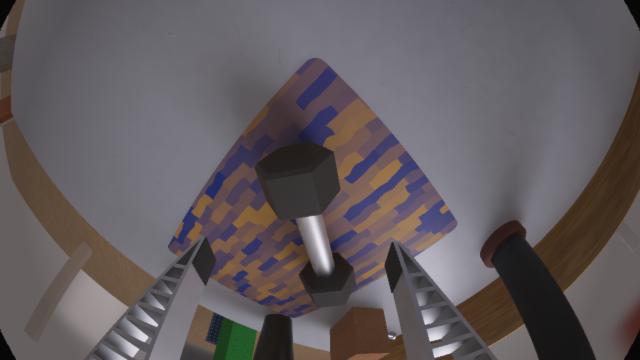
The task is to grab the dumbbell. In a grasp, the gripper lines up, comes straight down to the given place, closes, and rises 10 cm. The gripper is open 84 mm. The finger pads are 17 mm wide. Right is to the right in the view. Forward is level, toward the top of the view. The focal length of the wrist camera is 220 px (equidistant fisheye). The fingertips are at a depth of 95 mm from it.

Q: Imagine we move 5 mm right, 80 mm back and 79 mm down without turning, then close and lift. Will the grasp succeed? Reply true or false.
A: false

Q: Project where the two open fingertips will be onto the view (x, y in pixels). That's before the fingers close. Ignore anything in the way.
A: [270, 246] and [357, 247]

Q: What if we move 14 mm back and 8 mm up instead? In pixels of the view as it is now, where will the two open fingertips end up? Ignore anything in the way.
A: [215, 279] and [385, 284]

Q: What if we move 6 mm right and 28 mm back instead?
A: [236, 283] and [386, 285]

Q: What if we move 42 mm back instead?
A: [234, 294] and [372, 298]

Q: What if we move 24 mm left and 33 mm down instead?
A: [198, 208] and [333, 212]
